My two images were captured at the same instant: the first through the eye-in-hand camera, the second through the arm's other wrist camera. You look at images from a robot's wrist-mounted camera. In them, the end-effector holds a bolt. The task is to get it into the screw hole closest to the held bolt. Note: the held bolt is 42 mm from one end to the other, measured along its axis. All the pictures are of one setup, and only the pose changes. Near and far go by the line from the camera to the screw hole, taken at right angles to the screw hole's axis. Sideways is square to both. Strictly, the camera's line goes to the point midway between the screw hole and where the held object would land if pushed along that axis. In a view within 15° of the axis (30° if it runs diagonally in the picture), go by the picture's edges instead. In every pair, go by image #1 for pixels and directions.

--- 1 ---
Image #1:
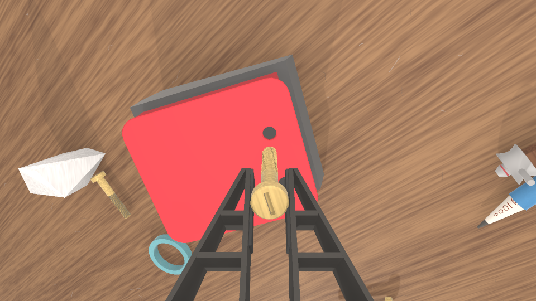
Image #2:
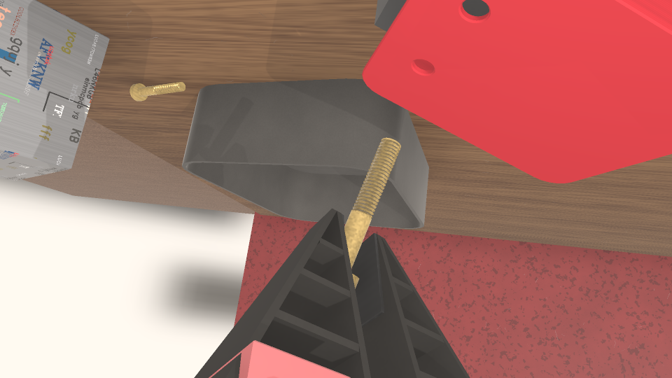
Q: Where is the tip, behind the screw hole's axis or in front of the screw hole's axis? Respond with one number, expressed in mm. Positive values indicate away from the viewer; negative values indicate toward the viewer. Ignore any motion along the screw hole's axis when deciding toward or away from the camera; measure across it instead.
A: 0.0
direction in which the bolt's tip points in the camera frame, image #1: [0.00, -0.35, 0.94]

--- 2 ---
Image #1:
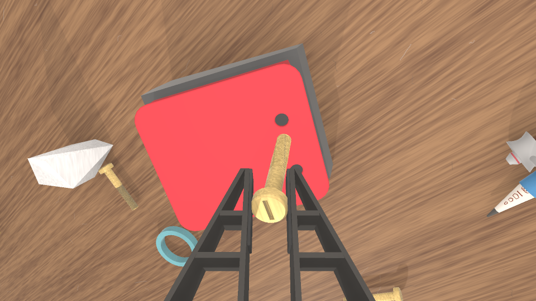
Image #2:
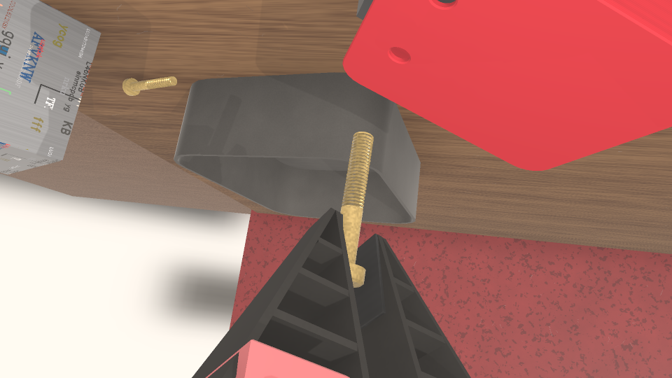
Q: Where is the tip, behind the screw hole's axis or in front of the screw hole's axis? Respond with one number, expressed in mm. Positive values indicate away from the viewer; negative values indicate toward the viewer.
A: 0.0
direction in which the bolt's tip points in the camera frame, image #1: [0.15, -0.53, 0.83]

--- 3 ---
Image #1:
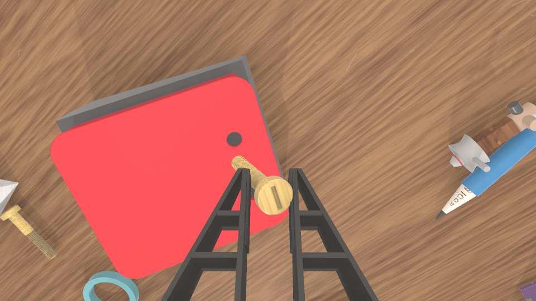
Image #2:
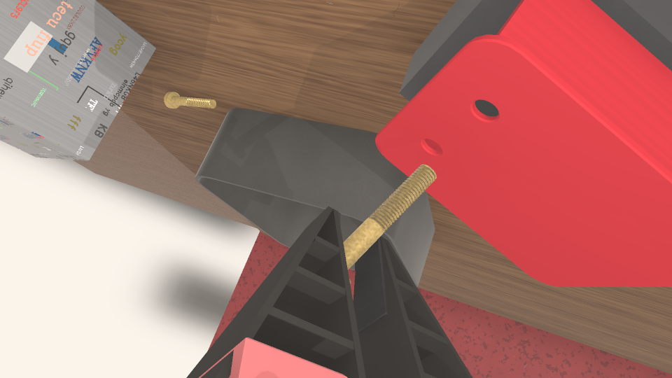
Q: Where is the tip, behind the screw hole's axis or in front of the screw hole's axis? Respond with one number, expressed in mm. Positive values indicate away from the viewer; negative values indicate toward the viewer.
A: +6.2
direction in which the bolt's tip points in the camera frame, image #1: [-0.35, -0.22, 0.91]

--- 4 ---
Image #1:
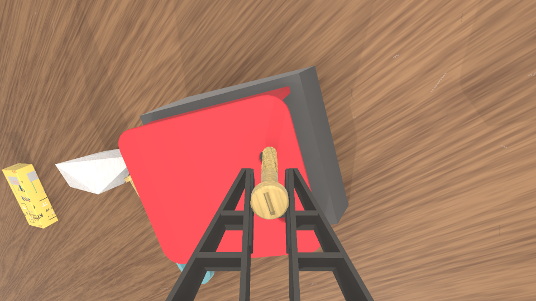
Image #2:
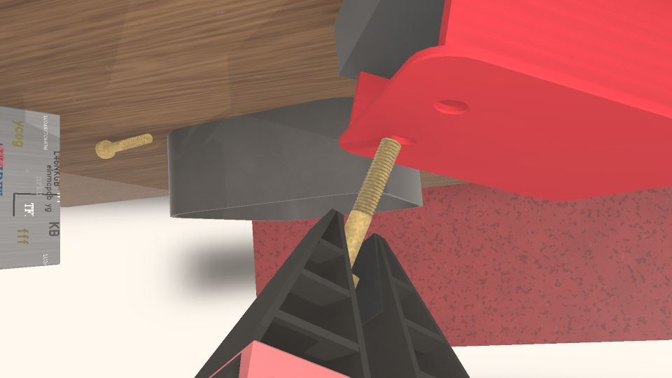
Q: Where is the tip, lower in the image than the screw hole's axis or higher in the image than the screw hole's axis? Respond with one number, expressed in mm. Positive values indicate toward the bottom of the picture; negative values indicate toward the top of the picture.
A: -2.9
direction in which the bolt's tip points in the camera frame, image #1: [0.00, -0.35, 0.94]

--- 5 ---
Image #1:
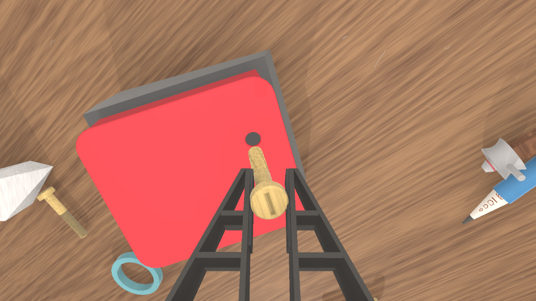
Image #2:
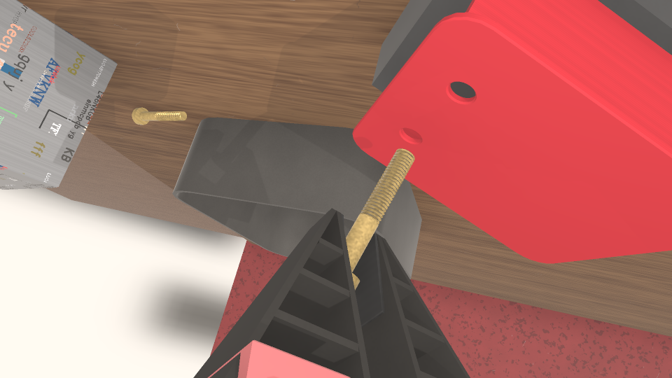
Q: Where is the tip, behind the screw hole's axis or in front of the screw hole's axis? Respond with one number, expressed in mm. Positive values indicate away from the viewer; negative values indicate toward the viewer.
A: +2.9
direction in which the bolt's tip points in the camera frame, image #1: [-0.14, -0.36, 0.92]

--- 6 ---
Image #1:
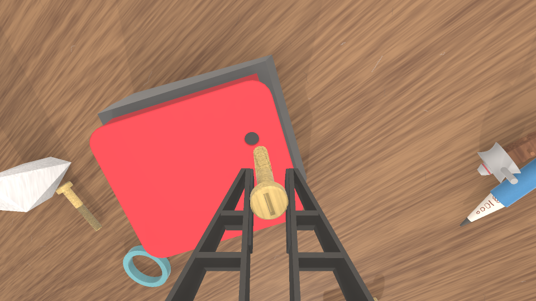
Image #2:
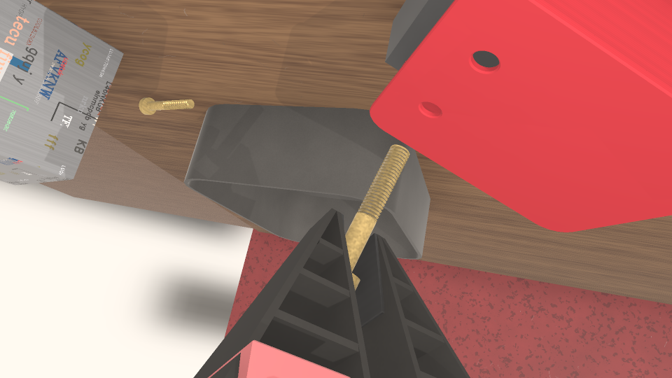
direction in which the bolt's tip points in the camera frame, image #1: [-0.09, -0.36, 0.93]
